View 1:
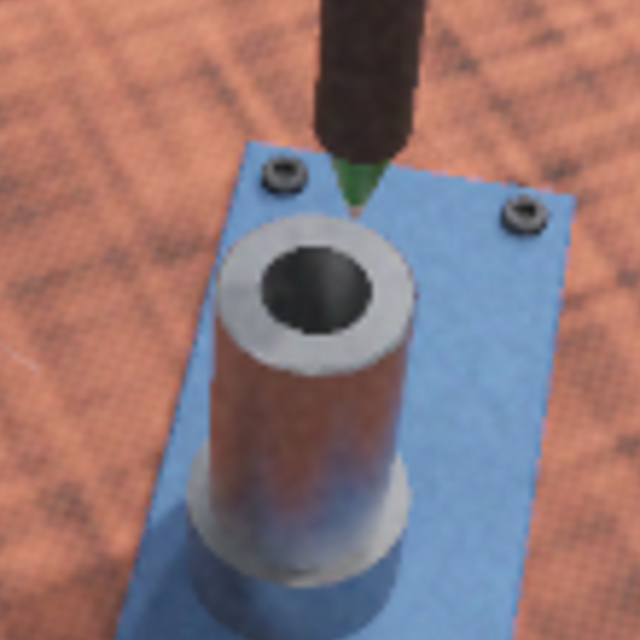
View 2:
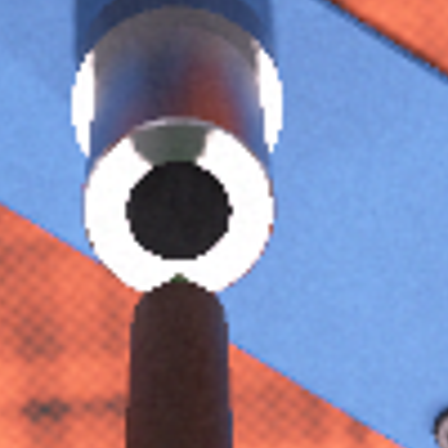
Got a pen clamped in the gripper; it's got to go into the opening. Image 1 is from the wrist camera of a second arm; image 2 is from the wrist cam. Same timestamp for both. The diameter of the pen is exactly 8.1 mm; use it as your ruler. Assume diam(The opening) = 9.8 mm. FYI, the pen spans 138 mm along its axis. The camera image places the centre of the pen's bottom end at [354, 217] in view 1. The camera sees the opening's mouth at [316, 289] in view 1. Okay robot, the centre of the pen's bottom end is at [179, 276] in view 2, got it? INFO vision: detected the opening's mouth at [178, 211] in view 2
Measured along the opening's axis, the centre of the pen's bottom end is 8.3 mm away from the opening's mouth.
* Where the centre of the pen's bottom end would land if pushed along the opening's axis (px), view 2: [178, 242]
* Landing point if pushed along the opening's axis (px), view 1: [347, 280]
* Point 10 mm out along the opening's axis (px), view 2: [179, 251]

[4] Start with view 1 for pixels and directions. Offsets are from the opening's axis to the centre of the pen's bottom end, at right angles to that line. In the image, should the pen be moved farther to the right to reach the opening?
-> No

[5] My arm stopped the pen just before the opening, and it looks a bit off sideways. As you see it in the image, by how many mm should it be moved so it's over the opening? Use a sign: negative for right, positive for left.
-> +2.6 mm
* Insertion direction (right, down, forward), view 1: [-0.03, 0.67, 0.74]
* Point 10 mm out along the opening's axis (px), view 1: [322, 213]
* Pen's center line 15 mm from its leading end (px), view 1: [365, 93]

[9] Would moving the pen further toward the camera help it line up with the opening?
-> Yes
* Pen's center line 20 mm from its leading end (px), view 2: [179, 367]
